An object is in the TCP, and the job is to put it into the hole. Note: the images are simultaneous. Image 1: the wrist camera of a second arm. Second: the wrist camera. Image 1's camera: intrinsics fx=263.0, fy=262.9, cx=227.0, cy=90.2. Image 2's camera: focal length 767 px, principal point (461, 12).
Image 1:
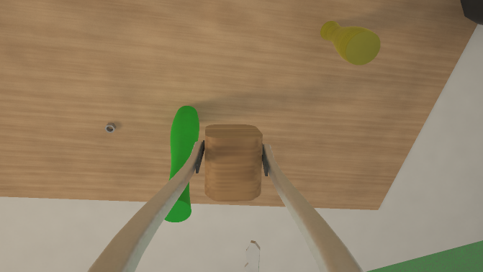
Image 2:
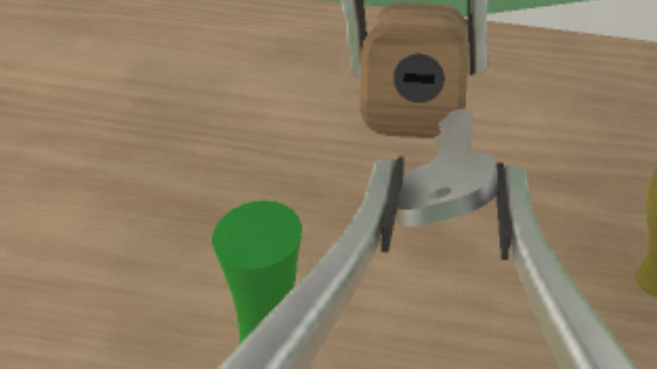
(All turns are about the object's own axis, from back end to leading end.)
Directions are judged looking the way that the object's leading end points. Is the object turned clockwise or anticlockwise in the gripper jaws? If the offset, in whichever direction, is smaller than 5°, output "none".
anticlockwise
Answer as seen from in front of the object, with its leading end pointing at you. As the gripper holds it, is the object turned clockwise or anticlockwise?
clockwise
